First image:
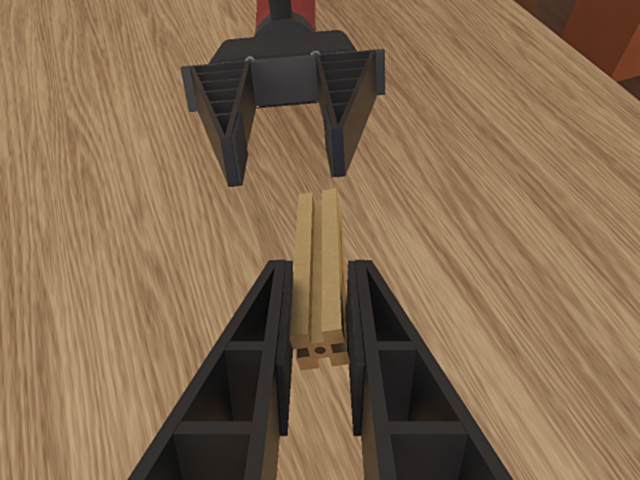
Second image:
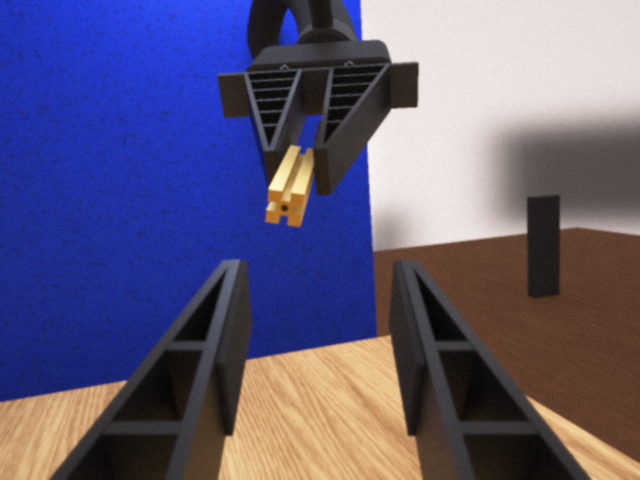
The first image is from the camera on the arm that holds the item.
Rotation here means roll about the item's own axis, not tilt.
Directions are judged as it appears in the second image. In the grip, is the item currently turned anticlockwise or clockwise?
Clockwise
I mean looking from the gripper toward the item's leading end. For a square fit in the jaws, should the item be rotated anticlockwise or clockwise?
Clockwise
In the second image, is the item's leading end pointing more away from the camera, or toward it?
Toward
